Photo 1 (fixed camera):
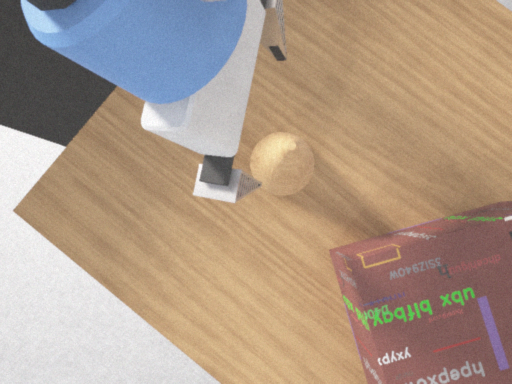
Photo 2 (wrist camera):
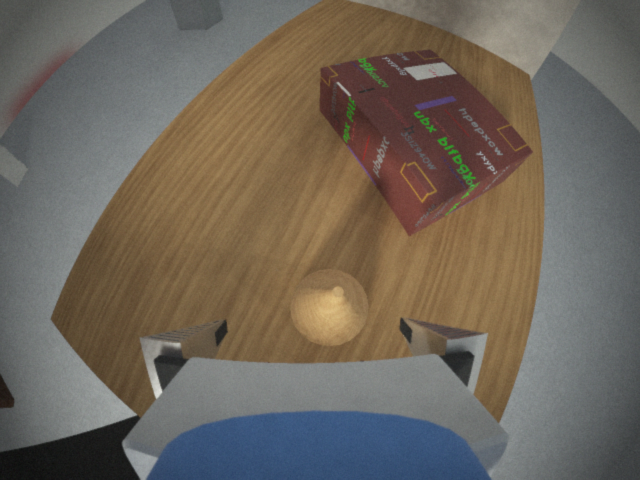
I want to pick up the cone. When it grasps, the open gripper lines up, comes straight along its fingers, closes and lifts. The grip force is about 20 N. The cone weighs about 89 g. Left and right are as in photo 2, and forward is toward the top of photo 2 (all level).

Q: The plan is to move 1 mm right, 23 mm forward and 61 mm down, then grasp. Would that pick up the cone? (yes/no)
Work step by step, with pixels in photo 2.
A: Open fingertips: (251, 302) and (377, 300)
Their height above the table: 38 mm
Way in: clear.
The fingers overlap it by 35 mm from their tips.
Width at the pads: 46 mm
Once gripped, the pads press on it about 25° from head-on.
Weight: about 89 g
Center of mass: (331, 304)
The pads can hold that.
Answer: yes

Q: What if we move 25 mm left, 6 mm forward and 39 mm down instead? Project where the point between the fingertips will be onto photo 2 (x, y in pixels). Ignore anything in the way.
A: (280, 320)

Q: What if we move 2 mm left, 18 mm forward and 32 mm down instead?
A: (310, 304)

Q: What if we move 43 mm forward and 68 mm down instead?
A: (313, 280)

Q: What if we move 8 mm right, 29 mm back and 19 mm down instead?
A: (325, 371)

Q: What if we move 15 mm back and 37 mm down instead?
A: (313, 350)

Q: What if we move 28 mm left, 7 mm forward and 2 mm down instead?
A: (267, 314)

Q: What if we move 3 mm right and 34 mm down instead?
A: (317, 329)

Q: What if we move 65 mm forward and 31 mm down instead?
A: (314, 241)
